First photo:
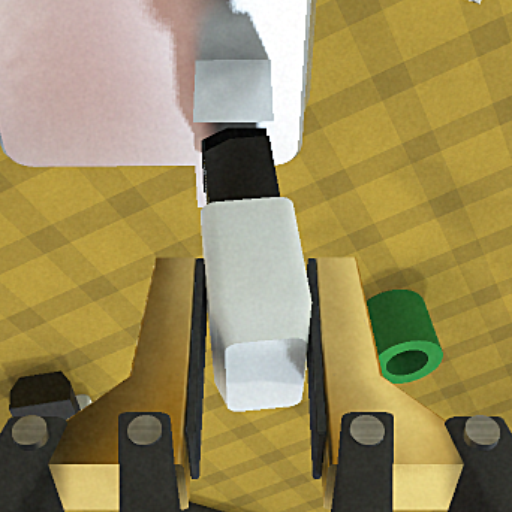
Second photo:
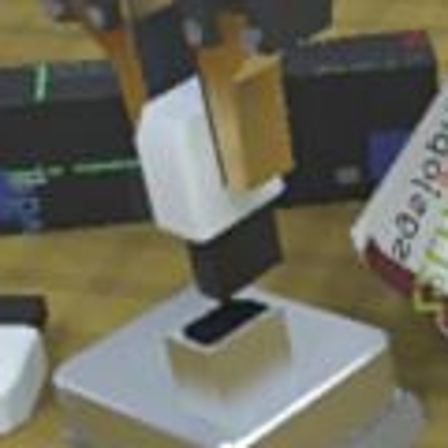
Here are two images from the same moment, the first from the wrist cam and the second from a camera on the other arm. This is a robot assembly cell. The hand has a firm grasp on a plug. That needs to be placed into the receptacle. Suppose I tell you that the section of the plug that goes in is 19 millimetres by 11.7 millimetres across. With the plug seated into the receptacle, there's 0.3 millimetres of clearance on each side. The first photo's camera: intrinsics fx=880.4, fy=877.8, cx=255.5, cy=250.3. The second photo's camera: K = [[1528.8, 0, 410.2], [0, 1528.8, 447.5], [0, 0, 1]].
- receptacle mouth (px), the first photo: (234,166)
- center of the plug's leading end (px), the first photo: (236,175)
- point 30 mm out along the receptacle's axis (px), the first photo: (234,283)
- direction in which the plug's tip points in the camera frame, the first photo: [-0.11, -0.77, 0.63]
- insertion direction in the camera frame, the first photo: [-0.02, -0.74, 0.67]
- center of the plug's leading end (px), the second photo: (234,275)
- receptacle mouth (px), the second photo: (222,320)
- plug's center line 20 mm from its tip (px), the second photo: (217,195)
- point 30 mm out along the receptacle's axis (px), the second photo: (192,195)
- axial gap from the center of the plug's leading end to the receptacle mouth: 9 mm
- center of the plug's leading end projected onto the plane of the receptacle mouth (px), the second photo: (242,309)
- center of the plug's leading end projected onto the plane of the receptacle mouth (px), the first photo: (236,144)
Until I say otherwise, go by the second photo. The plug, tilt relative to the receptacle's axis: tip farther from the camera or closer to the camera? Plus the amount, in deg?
6.1° farther
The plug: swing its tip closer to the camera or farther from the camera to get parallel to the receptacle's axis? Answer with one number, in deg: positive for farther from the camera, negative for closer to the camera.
-6.1
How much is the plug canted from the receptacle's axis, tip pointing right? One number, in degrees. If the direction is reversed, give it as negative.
-0.9
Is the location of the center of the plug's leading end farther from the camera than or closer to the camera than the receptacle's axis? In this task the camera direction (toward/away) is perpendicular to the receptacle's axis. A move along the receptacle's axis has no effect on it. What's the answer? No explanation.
farther
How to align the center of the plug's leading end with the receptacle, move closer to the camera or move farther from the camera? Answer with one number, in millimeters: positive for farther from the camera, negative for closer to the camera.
-3
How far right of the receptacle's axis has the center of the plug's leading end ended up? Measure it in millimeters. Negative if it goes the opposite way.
5
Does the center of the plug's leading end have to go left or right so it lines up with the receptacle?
left
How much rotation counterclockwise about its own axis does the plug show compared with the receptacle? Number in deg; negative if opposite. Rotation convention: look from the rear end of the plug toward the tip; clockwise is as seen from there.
0.6
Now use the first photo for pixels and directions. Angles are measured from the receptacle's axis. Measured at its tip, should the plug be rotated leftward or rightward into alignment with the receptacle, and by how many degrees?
Rightward, 5.4°
